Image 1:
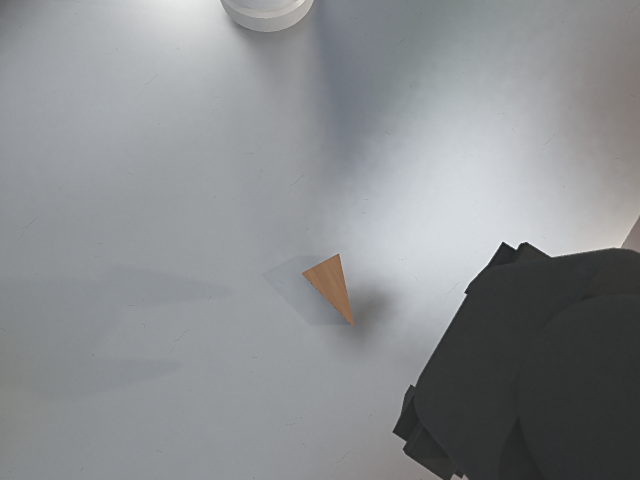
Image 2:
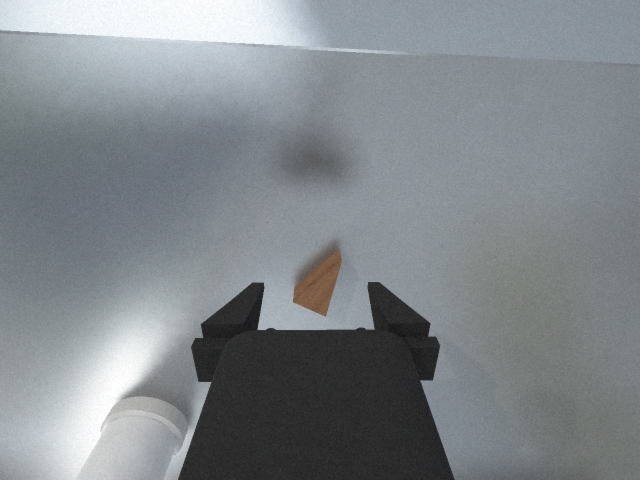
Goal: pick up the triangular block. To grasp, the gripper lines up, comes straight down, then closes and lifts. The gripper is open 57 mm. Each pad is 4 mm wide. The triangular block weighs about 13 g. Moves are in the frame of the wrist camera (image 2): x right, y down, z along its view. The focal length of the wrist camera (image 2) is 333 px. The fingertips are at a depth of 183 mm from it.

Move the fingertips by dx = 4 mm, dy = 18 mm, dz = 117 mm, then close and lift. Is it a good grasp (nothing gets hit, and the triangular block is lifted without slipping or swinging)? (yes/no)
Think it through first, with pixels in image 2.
Open fingertips: (290, 287) and (353, 286)
Their height above the table: 8 mm
Way in: clear.
The fingers overlap it by 16 mm from their tips.
Width at the pads: 33 mm
Once gripped, the pads press on it about 15° from head-on.
Weight: about 13 g
Center of mass: (319, 286), 6 mm horizontally from the middle of where it's gripped
The pads can hold that.
Answer: yes
